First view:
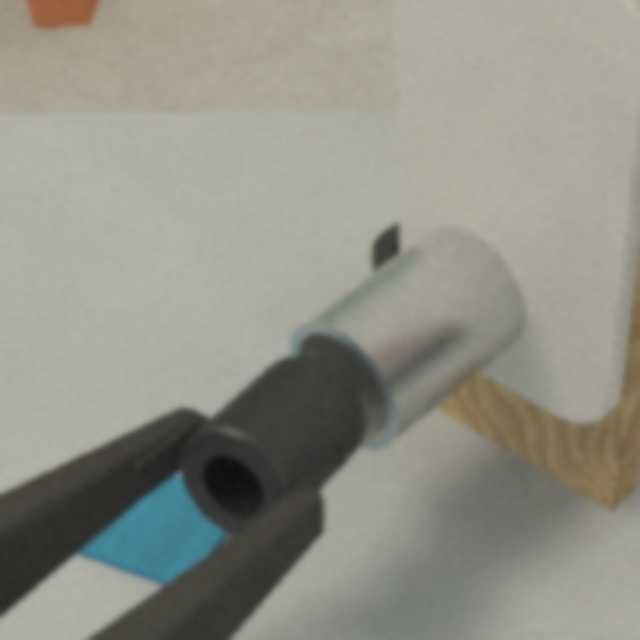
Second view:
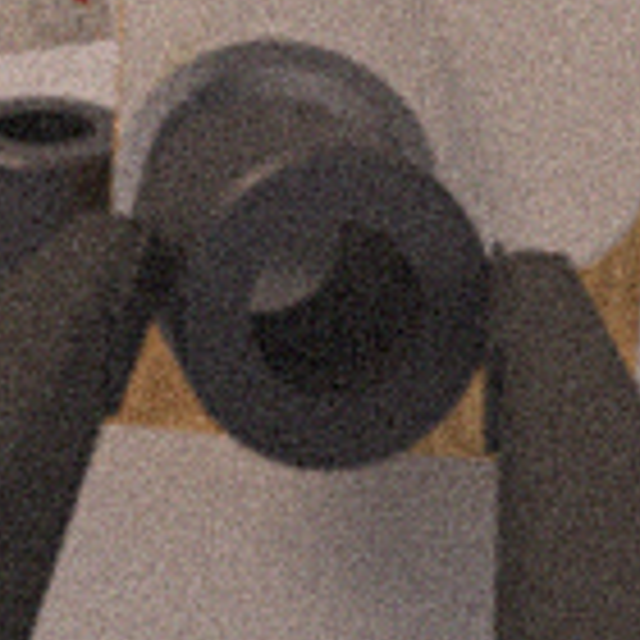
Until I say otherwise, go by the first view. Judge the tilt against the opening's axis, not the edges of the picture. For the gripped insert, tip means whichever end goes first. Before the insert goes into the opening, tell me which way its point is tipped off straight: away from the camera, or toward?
Away

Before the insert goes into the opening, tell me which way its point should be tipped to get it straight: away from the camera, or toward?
Toward
